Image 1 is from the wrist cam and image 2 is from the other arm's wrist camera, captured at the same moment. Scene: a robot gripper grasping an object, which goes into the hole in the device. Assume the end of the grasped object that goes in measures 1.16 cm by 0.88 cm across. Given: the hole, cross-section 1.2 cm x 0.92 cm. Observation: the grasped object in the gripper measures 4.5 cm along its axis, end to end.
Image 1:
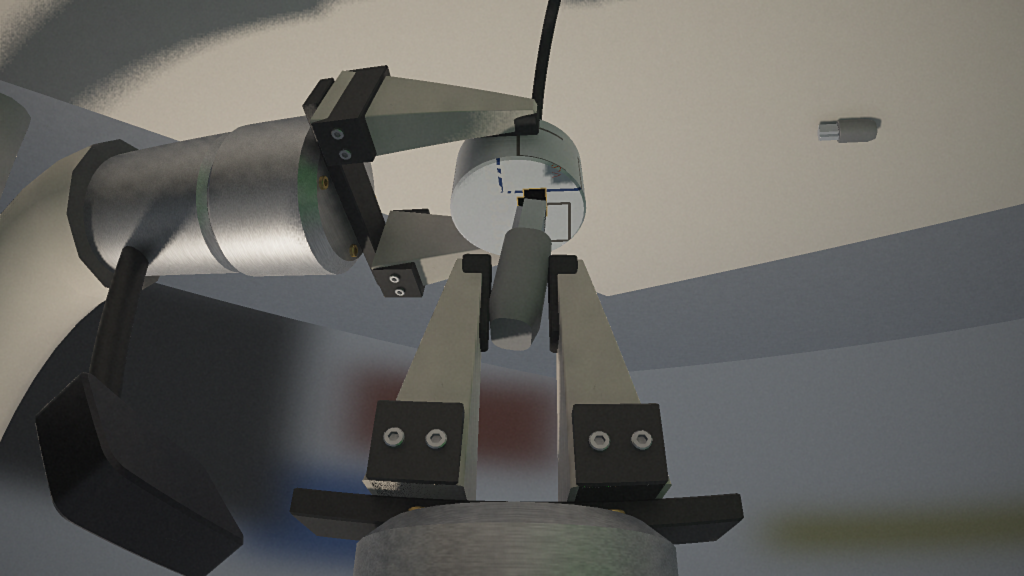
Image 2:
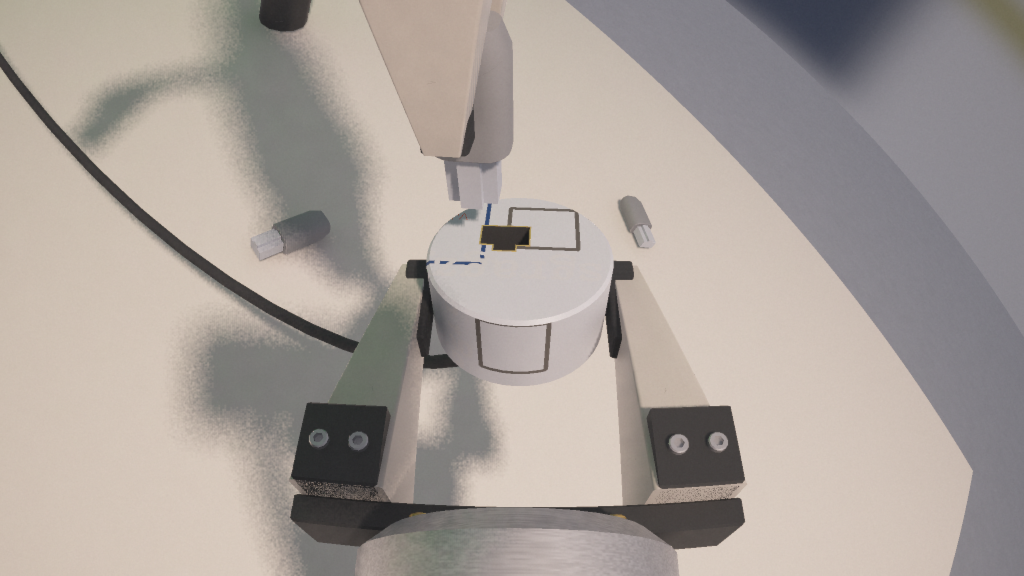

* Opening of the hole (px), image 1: (535, 202)
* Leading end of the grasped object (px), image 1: (535, 213)
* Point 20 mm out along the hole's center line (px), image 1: (536, 246)
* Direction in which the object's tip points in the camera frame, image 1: [0.16, -0.76, 0.62]
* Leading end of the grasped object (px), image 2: (475, 193)
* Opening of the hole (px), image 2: (505, 235)
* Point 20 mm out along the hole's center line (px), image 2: (504, 168)
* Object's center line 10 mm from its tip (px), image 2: (473, 161)
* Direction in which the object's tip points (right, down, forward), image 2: [0.01, 0.59, 0.81]
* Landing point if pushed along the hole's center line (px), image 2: (478, 234)
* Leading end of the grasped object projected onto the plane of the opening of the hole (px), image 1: (534, 186)
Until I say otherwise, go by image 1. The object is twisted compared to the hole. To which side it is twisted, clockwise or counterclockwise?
Clockwise
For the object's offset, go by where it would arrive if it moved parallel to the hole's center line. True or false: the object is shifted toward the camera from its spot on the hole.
True
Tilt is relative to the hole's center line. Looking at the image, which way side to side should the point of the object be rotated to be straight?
Left
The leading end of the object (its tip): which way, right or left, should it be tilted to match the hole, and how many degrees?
Left, 8.4°
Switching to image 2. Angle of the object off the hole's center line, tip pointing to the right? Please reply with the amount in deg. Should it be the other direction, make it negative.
0.8
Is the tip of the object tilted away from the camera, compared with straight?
Yes
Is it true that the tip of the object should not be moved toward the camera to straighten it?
No
